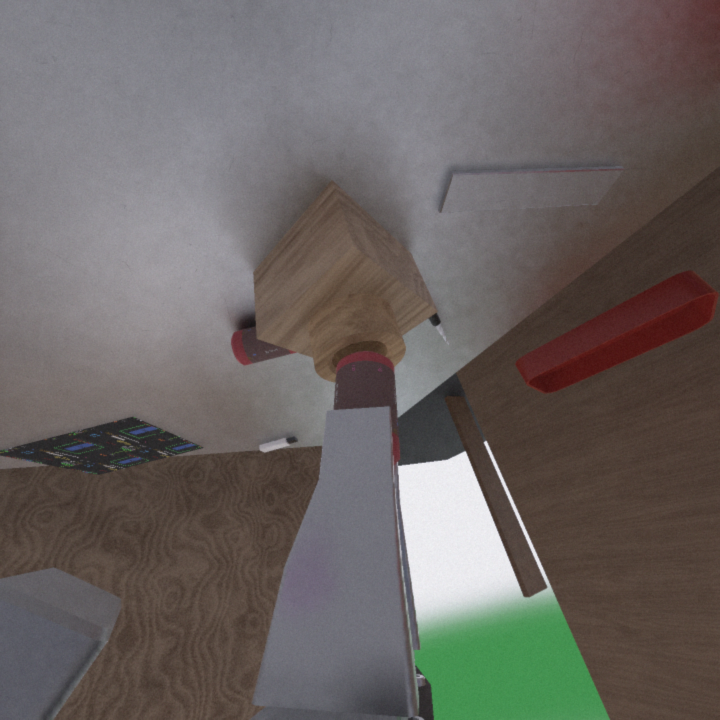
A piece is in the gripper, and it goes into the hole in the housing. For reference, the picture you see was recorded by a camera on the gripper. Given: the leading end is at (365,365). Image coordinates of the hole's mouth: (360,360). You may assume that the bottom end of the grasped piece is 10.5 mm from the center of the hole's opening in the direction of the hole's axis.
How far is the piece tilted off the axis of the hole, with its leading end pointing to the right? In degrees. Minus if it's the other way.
12
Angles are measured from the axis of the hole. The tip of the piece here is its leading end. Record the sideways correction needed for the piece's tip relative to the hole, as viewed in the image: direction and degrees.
Left, 12°
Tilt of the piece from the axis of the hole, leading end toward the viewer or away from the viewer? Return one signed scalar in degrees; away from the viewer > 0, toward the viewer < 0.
7
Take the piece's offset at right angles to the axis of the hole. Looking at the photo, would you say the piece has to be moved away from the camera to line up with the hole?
Yes
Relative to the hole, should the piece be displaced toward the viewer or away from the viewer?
Away from the viewer
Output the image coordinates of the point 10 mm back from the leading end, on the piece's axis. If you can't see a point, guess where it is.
(365,385)
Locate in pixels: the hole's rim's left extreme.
(333,367)
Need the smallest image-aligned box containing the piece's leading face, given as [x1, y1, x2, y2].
[341, 351, 389, 378]
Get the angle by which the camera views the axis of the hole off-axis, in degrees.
59
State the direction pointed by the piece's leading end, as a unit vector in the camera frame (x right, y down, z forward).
[0.01, -0.80, 0.59]
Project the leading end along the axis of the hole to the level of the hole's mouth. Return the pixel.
(360,345)
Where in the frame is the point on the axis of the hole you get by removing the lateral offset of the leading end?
(365,379)
